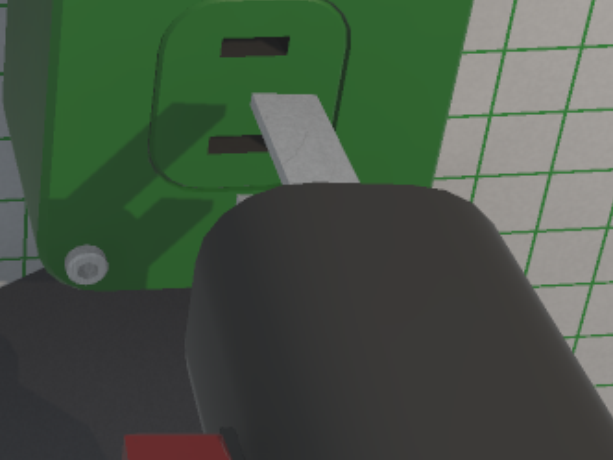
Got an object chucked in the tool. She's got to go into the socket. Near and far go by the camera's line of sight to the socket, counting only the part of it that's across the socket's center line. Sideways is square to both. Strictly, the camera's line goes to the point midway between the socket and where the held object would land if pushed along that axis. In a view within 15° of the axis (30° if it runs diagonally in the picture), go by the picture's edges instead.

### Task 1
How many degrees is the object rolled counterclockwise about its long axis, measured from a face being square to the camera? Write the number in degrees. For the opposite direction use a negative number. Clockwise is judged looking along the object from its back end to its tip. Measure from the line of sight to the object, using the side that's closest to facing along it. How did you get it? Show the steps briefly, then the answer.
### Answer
Across its tip, its midline runs from [242, 148] to [305, 149]
Square to the camera, that would run from [244, 158] to [304, 139]
So it's rolled about 25° clockwise
Answer: -25
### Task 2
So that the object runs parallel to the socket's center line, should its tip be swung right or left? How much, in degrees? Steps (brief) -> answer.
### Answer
Tip at [274, 149]
30 mm back along its center line: [385, 418]
If it were straight, that would be at [420, 418]
The difference has a component of 30.7 px left
At about 13.13 px/mm, that's 30.7 / 13.13 = 2.3 mm
Its back end leans asin(2.3 / 30) = 4° that way, so its tip points right
Answer: left, 4°
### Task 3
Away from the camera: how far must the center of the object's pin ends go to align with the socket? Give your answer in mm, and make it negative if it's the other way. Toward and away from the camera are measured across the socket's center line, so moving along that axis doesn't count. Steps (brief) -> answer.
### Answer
Tip at [274, 149], socket at [247, 96]
Gap along the axis ≈ 7.2 mm
Pushed straight in, it lands at [248, 102]
Its miss has a component of 5.5 px away from the camera
Scale that way ≈ 7.41 px/mm
Offset = 5.5 / 7.41 = 0.7 mm
Answer: -0.7
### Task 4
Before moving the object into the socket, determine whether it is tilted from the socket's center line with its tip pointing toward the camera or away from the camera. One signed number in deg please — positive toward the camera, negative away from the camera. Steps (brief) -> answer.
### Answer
Tip at [274, 149]
30 mm back along its center line: [385, 418]
If it were straight, that would be at [420, 418]
The difference has a component of 12.0 px toward the camera
At about 8.94 px/mm, that's 12.0 / 8.94 = 1.3 mm
Its back end leans asin(1.3 / 30) = 2° that way, so its tip points away from the camera
Answer: -2
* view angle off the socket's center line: 43°
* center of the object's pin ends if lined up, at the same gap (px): [273, 143]
